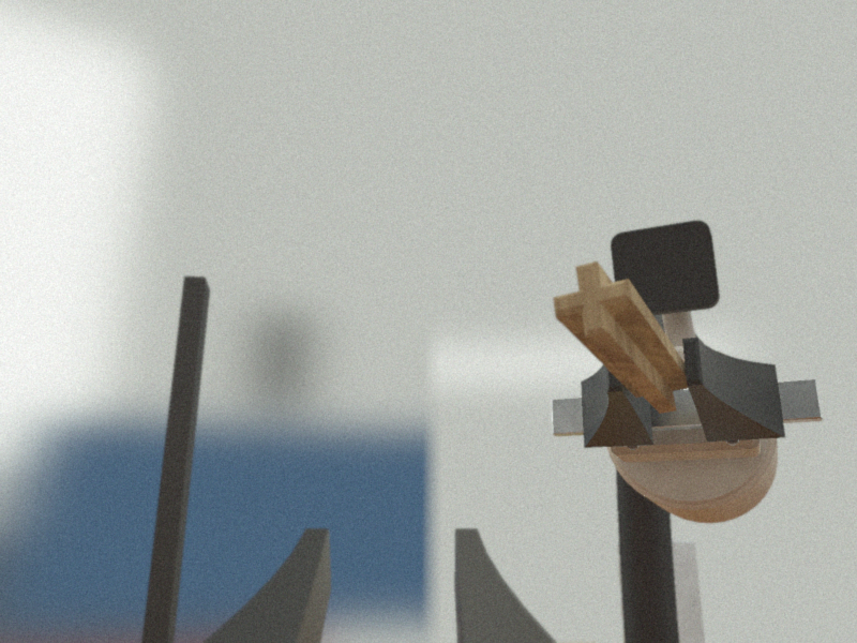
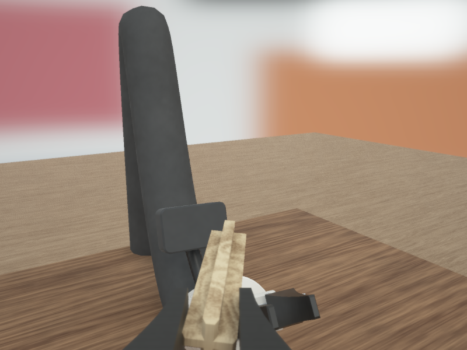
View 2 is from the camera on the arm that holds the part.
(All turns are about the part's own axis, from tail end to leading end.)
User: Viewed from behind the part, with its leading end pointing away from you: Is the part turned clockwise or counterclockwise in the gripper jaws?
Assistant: Clockwise
